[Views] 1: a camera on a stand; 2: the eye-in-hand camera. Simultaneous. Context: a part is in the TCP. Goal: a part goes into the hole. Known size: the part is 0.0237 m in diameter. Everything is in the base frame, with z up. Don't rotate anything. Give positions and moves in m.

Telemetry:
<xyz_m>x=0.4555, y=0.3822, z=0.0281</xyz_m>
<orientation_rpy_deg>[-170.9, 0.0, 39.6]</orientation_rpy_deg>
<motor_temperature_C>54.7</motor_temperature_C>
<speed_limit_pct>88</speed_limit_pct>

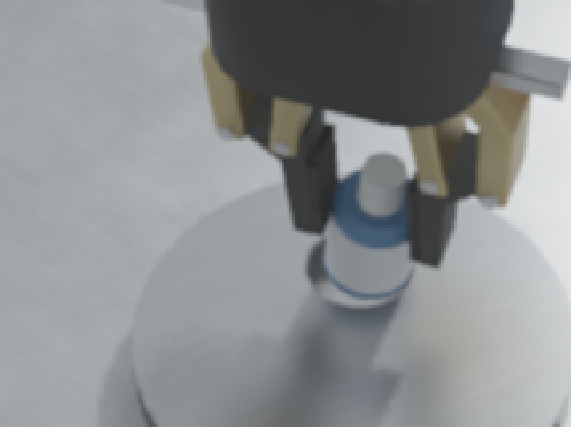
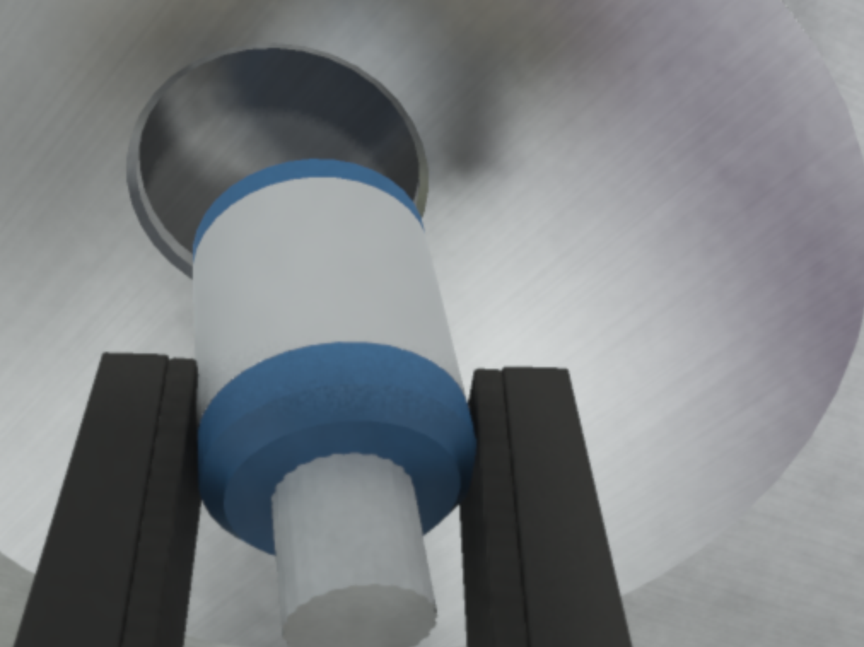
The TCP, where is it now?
x=0.4555, y=0.3822, z=0.0281
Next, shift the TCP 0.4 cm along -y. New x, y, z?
x=0.4555, y=0.3782, z=0.0281
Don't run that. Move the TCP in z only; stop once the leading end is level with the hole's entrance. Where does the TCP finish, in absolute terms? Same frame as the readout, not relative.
x=0.4555, y=0.3822, z=0.0242
